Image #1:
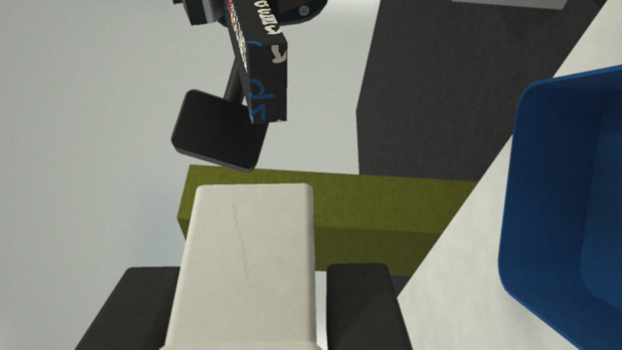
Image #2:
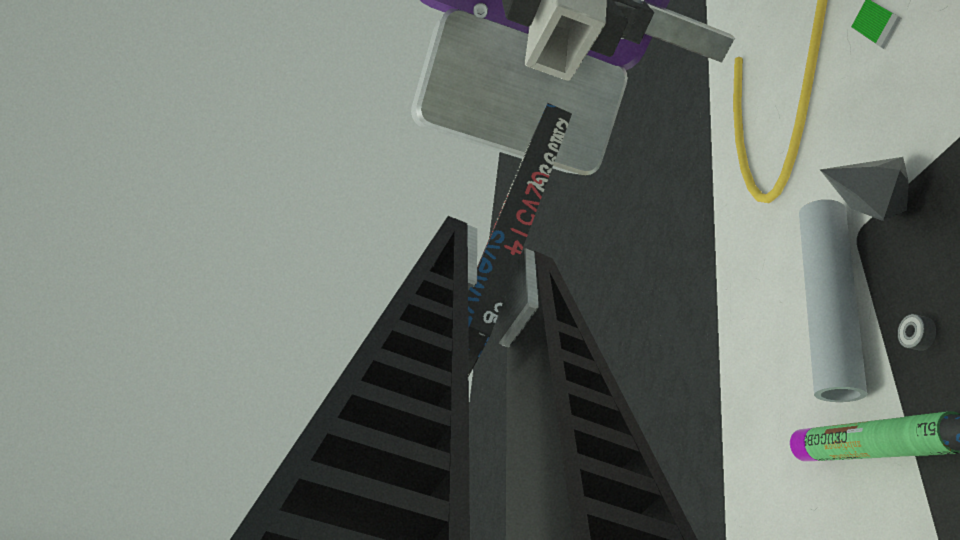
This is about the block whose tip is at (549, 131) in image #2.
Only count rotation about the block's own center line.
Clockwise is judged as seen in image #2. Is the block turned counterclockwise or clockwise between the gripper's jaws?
counterclockwise
